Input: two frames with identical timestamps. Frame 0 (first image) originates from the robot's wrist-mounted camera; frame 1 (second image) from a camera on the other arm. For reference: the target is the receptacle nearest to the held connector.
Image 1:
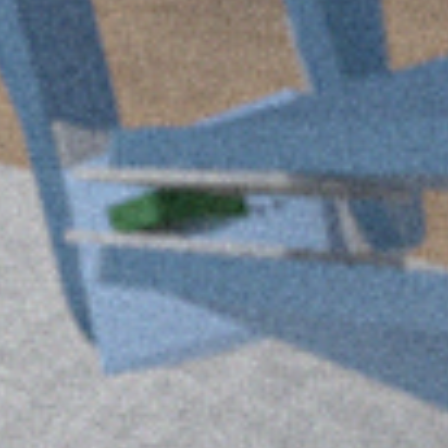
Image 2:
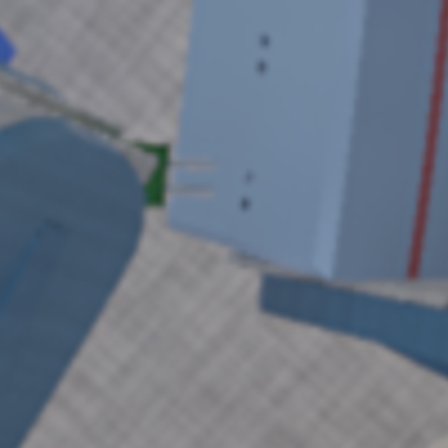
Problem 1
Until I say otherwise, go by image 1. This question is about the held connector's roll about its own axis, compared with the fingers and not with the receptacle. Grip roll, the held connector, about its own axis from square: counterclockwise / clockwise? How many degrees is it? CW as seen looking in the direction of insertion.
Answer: Unclear from this view: somewhere between 18 deg counterclockwise and 52 deg counterclockwise. A closer look or another angle would help.
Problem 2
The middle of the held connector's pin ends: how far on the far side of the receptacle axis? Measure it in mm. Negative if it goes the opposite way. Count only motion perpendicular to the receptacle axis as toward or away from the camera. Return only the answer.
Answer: +1.0
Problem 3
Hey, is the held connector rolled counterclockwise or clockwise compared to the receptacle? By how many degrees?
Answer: Unclear from this view: probably between 8 deg clockwise and 27 deg counterclockwise. I'd look again from closer, or from another side.
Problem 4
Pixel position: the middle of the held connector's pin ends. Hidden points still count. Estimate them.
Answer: x=248, y=210
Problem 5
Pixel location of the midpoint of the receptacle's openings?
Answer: x=269, y=208
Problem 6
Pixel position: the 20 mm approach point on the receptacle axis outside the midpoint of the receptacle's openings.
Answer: x=198, y=203
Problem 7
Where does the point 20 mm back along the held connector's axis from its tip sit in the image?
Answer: x=175, y=213
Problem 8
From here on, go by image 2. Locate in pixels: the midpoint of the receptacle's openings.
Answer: x=245, y=191
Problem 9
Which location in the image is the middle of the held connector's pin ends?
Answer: x=213, y=178
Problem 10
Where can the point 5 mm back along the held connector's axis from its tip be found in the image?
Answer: x=170, y=175
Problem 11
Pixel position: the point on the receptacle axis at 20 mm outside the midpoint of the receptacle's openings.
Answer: x=74, y=181
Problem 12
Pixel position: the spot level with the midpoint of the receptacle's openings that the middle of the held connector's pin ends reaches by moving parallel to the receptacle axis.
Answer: x=247, y=180
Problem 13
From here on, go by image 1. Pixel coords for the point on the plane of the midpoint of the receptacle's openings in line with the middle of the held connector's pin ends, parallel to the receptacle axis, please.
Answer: x=261, y=210
